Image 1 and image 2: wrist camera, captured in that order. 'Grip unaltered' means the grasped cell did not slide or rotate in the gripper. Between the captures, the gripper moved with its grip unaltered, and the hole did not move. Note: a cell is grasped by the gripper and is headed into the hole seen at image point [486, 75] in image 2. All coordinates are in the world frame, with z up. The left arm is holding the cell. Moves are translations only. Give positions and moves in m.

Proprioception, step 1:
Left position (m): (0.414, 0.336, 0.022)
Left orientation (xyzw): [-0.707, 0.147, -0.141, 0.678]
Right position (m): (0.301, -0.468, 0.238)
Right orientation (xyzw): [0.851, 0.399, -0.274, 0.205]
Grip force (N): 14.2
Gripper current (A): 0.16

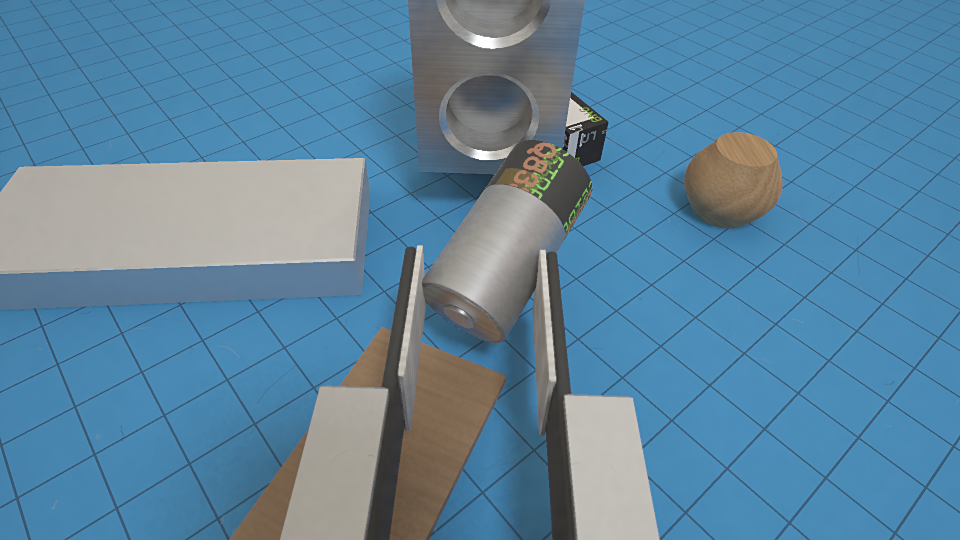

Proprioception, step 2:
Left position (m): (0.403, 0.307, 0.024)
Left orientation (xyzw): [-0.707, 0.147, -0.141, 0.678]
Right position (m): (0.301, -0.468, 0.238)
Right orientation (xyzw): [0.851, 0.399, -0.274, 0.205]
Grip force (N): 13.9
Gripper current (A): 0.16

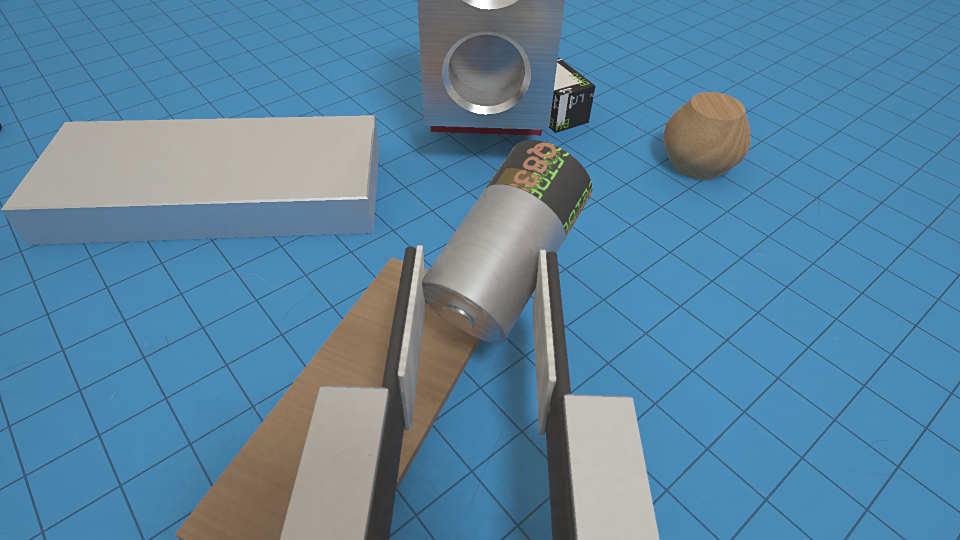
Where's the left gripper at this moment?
(0.403, 0.307, 0.024)

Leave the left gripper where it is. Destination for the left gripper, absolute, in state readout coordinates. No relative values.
(0.403, 0.307, 0.024)
